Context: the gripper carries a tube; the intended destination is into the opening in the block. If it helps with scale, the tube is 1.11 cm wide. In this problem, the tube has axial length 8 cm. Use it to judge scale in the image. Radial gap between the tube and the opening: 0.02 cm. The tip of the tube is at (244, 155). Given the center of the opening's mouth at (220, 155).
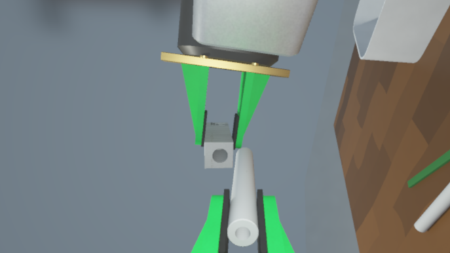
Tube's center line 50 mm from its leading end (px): (243, 191)
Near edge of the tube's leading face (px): (242, 147)
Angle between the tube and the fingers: 21 deg
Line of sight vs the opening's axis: 22 deg
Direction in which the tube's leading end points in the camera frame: [0.02, -0.23, 0.97]
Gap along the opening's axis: 21.6 mm
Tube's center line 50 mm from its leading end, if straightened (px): (259, 195)
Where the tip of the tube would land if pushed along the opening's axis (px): (240, 144)

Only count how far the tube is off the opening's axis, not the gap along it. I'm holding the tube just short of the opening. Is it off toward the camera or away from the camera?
It's off toward the camera.

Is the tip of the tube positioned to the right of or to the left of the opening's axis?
Right

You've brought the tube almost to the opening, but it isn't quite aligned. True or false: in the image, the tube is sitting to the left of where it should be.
False

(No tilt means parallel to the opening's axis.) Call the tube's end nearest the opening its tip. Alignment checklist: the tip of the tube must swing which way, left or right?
left

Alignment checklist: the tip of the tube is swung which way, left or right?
right

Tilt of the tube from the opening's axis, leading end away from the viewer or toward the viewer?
Away
